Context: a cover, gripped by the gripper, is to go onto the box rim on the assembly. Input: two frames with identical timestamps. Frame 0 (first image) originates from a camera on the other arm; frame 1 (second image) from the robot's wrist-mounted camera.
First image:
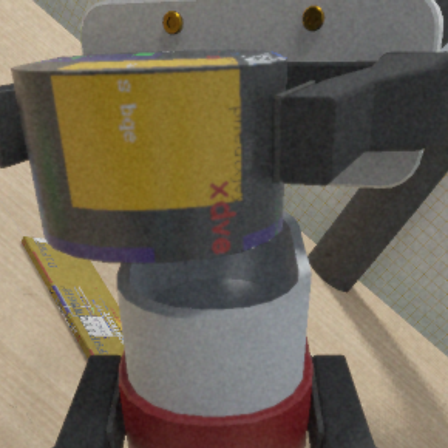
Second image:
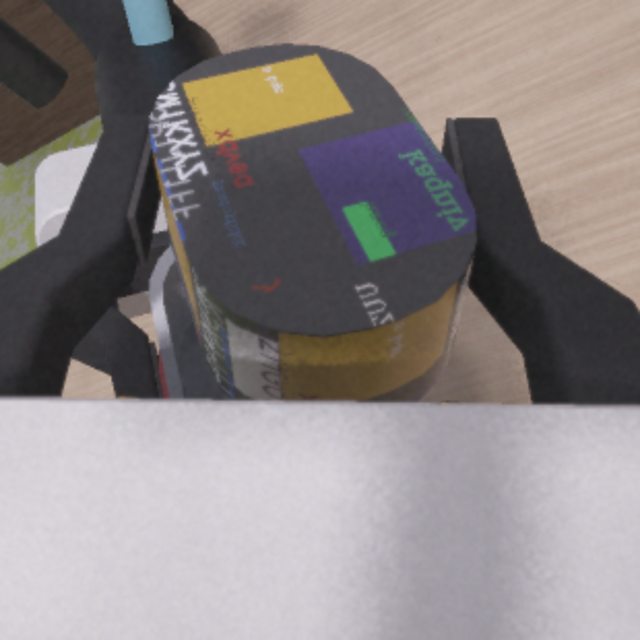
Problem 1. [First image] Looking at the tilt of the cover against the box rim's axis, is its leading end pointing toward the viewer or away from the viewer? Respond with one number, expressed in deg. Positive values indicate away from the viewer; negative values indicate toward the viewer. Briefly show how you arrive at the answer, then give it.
If it were straight, the cover would be seen about 70° from end-on
It's seen about 75° from end-on
Its rear end leans 75 - 70 = 5° away from the viewer, so its leading end points toward the viewer
Answer: -5
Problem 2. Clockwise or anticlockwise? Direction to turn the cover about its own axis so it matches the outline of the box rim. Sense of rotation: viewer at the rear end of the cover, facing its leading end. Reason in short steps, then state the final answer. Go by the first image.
Across its leading end, its midline runs from (63, 210) to (276, 203)
Matched to the box rim, that would run from (63, 209) to (276, 204)
So it's rolled about 2° anticlockwise
Answer: Clockwise
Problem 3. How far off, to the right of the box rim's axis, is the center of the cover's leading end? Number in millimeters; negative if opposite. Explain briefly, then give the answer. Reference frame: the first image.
Leading end at (170, 207), box rim at (215, 248)
Gap along the axis ≈ 9.3 mm
Pushed straight on, it lands at (172, 251)
Its miss has a component of 42.8 px to the left
Scale that way ≈ 4.86 px/mm
Offset = 42.8 / 4.86 = 8.8 mm
Answer: -8.8
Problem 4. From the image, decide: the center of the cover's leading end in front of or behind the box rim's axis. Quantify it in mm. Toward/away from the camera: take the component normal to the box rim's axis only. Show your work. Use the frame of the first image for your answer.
The first image: leading end at (170, 207), box rim at (215, 248)
The second image: leading end at (303, 266), box rim at (262, 321)
Let g be the gap along the axis, d the offset away from the first image's camera, and s the offset to the right in the first image
s ≈ -8.8 mm
In the first image it looks 7.9 mm out along the axis: 0.91 g + 0.4 d + 0.02 s = 7.9
In the second image it looks 8.2 mm out along the axis: 0.63 g - 0.76 d - 0.17 s = 8.2
Solving: g = 9.3 mm, d = -1.1 mm
Answer: In front, 1.1 mm
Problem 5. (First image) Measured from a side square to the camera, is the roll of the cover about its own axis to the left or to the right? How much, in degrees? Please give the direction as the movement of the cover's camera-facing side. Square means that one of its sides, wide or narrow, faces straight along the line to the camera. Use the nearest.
Left, 5 degrees
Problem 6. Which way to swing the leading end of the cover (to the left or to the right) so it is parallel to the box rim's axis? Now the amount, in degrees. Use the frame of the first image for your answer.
Left, 1 degree
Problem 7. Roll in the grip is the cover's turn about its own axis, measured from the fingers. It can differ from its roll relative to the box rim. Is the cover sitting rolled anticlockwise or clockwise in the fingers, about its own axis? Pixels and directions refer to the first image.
Anticlockwise
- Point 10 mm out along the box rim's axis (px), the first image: (214, 200)
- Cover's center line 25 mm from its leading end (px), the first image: (158, 62)
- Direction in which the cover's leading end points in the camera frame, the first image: [0.03, 0.86, 0.52]
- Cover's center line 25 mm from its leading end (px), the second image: (301, 163)
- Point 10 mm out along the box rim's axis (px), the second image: (257, 284)
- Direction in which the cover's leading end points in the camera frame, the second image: [0.00, 0.74, 0.67]
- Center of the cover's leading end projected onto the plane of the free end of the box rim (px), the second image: (306, 301)
